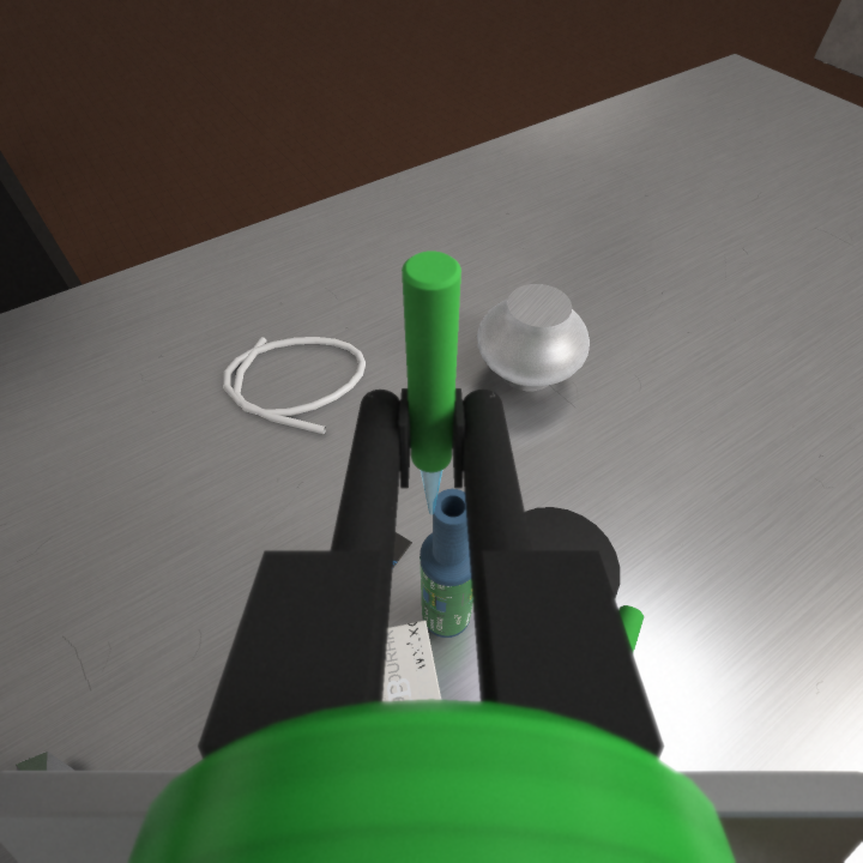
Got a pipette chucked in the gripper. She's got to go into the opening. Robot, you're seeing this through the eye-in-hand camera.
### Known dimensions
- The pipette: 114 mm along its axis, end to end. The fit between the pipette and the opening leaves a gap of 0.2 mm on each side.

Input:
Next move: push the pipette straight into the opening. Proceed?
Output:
Not yet. Move the pipette 8.2 mm to the right and 3.2 mm further from the camera. Then push it straight in.
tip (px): [431, 512]
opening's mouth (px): [452, 506]
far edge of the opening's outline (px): [453, 495]
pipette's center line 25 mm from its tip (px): [431, 478]
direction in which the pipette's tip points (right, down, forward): [0.00, 0.59, 0.81]
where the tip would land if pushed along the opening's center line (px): [431, 512]
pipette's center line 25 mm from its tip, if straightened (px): [431, 478]
